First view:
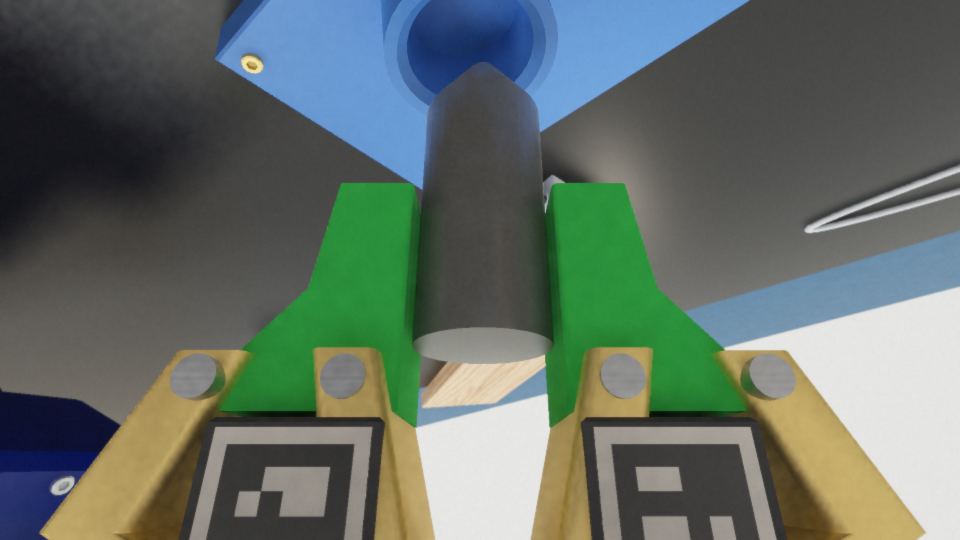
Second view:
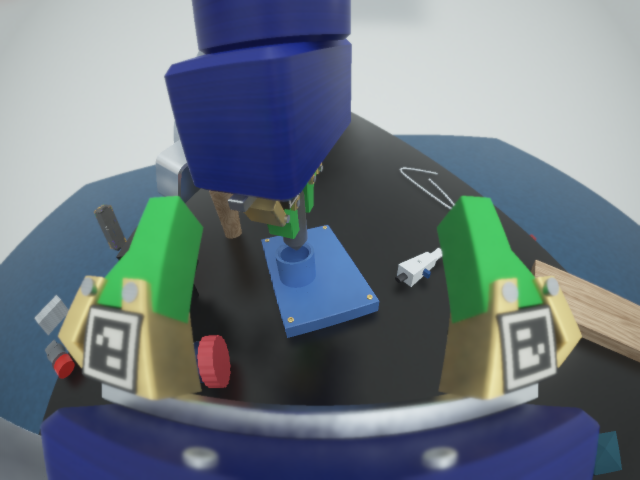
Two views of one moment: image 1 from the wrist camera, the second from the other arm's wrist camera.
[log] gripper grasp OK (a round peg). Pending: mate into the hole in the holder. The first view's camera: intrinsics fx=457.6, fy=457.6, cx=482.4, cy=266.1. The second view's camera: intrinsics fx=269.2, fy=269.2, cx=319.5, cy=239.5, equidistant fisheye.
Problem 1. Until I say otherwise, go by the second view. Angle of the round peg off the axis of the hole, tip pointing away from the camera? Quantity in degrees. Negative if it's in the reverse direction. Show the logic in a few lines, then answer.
If it were straight, the round peg would be seen about 54° from end-on
It's seen about 45° from end-on
Its tail end leans 54 - 45 = 9° towards the camera, so its tip points away from the camera
Answer: 9
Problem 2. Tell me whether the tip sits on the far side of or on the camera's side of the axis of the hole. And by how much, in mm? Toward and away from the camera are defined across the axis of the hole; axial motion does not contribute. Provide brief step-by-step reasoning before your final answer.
The second view: tip at (296, 248), hole at (294, 251)
The first view: tip at (482, 72), hole at (472, 56)
Let g be the gap along the axis, d the offset away from the second view's camera, and s the offset to the right in the second view
s ≈ 2.1 mm
In the second view it looks 2.3 mm out along the axis: 0.8 g + 0.6 d = 2.3
In the first view it looks 1.2 mm across the axis (right is positive): 0.95 d + 0.32 s = 1.2
Solving: g = 2.5 mm, d = 0.6 mm
Answer: 0.6 mm to the far side
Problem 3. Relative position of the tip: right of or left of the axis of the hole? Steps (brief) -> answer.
Tip at (296, 248), hole at (294, 251)
Gap along the axis ≈ 2.5 mm
Pushed straight in, it lands at (297, 250)
Its miss has a component of 2.7 px right
Scale that way ≈ 1.29 px/mm
Offset = 2.7 / 1.29 = 2.1 mm
Answer: right
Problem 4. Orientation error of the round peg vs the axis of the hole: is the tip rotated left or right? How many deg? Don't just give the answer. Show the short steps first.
Tip at (296, 248)
10 mm back along its center line: (295, 238)
If it were straight, that would be at (295, 237)
The difference has a component of 0.0 px right
At about 1.34 px/mm, that's 0.0 / 1.34 = 0.0 mm
Its tail end leans asin(0.0 / 10) = 0° that way
Answer: 0°
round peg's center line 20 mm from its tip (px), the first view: (482, 165)
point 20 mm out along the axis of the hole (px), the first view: (489, 139)
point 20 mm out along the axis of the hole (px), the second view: (291, 229)
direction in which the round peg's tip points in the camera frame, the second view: [0.03, 0.72, 0.70]
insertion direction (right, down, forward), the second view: [0.06, 0.82, 0.57]
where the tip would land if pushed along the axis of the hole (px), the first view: (480, 63)
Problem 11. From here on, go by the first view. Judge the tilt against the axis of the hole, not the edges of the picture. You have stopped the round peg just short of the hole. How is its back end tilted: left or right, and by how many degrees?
Left, 9°
